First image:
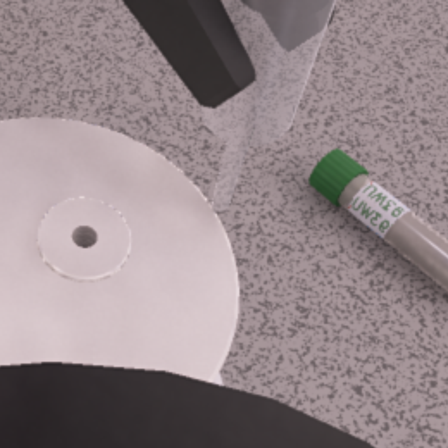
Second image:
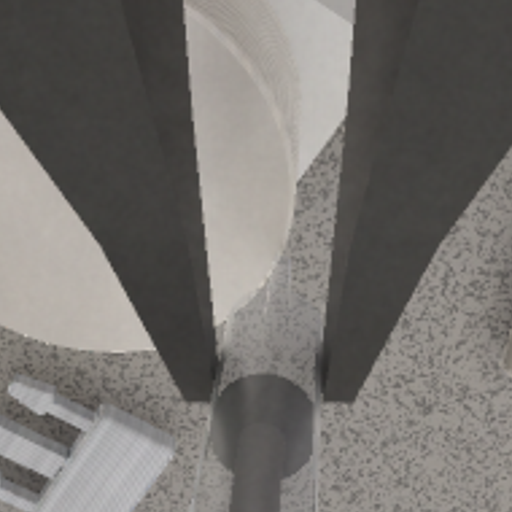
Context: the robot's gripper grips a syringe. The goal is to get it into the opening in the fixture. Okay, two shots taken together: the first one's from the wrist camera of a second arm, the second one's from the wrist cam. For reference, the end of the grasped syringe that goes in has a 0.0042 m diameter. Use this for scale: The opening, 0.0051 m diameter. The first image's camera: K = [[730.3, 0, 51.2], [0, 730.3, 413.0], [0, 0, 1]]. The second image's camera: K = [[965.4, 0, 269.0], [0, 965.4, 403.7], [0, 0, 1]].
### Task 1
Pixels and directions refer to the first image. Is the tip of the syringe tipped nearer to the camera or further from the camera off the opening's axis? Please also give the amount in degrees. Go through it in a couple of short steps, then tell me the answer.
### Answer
Tip at (220, 204)
30 mm back along its center line: (255, 80)
If it were straight, that would be at (272, 93)
The difference has a component of 8.5 px further from the camera
At about 4.8 px/mm, that's 8.5 / 4.8 = 1.8 mm
Its tail end leans asin(1.8 / 30) = 3° that way, so its tip points nearer to the camera
Answer: nearer, 3°
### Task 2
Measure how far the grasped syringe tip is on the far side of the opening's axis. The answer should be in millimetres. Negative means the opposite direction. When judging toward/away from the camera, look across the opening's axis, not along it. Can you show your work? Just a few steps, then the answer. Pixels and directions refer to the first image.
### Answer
The first image: tip at (220, 204), opening at (84, 236)
The second image: tip at (281, 262), opening at (135, 191)
Let g be the gap along the axis, d the offset away from the first image's camera, and s the offset to the right in the first image
s ≈ 23.3 mm
In the first image it looks 10.9 mm out along the axis: 0.55 g + 0.83 d - 0.12 s = 10.9
In the second image it looks 2.9 mm out along the axis: 0.53 g - 0.64 d + 0.56 s = 2.9
Solving: g = 0.4 mm, d = 16.2 mm
Answer: 16.2
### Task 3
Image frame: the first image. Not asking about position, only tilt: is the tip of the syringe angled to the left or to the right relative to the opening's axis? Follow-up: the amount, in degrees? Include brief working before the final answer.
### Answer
Tip at (220, 204)
30 mm back along its center line: (255, 80)
If it were straight, that would be at (272, 93)
The difference has a component of 19.5 px to the left
At about 6.23 px/mm, that's 19.5 / 6.23 = 3.1 mm
Its tail end leans asin(3.1 / 30) = 6° that way, so its tip points to the right
Answer: right, 6°
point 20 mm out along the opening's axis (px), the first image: (97, 170)
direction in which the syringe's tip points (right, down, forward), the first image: [0.02, 0.41, 0.91]
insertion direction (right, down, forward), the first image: [-0.06, 0.33, 0.94]
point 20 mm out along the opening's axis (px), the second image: (114, 257)
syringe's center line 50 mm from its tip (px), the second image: (263, 430)
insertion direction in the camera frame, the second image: [0.07, -0.67, 0.74]
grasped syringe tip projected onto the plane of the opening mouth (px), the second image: (282, 261)
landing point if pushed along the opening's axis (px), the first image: (219, 206)
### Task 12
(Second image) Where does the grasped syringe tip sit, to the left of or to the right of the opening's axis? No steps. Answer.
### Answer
right
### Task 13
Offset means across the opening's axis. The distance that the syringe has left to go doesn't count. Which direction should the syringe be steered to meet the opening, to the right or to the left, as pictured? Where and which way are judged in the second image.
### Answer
It should be steered to the left.
